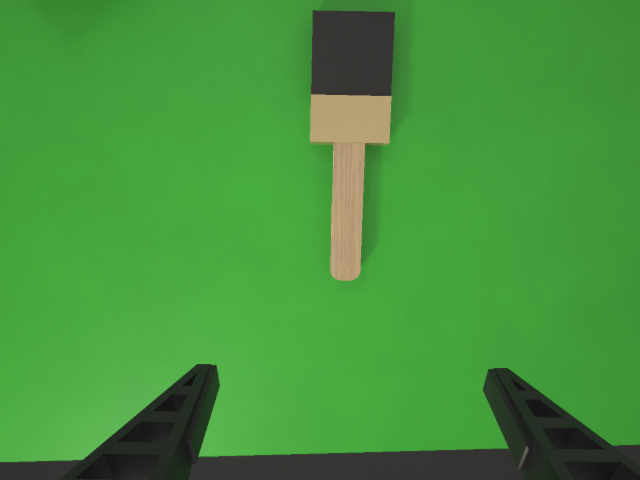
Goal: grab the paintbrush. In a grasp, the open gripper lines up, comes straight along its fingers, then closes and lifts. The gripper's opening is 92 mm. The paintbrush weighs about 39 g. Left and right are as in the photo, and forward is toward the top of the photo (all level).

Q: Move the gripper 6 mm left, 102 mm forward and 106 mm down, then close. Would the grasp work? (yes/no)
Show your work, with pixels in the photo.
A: Open fingertips: (251, 123) and (408, 124)
Their height above the table: 8 mm
Way in: clear.
The fingers overlap it by 7 mm from their tips.
Width at the pads: 45 mm
Once gripped, the pads press on it head-on.
Weight: about 39 g
Center of mass: (349, 130)
The pads can hold that.
Answer: yes

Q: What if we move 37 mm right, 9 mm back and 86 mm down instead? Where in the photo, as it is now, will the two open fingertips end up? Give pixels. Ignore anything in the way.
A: (324, 318) and (486, 320)

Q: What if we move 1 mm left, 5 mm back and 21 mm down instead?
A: (230, 362) and (460, 366)

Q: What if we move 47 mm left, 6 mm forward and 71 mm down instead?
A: (166, 298) and (340, 300)

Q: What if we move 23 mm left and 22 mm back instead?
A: (156, 432) and (415, 436)

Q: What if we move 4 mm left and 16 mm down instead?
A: (218, 354) and (456, 358)

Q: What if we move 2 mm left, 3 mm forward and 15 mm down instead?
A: (225, 348) and (464, 352)

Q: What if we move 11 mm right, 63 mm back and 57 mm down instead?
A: (274, 438) and (453, 441)

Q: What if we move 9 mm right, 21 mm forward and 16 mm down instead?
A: (251, 302) and (493, 305)
